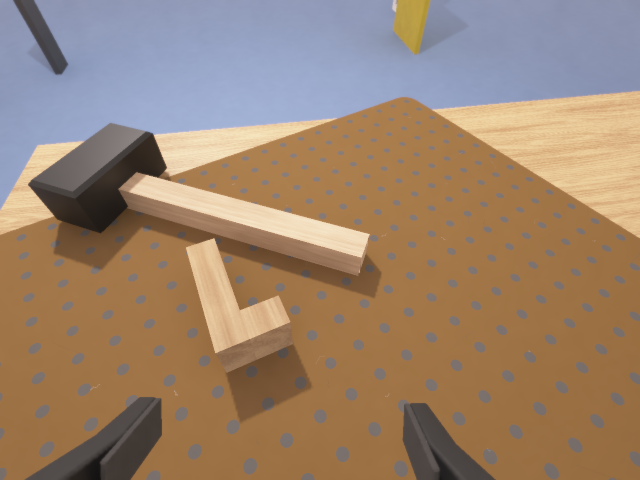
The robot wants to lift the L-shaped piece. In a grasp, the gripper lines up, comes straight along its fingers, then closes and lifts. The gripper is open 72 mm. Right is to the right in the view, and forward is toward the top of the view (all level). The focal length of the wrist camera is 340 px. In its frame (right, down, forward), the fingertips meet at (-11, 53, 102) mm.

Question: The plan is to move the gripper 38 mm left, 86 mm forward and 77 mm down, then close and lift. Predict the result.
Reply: It's held firmly, and lifts cleanly.

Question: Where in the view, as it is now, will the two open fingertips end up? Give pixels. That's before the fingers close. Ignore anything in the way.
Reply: (183, 296) and (297, 298)

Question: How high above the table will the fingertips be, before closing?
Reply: 15 mm
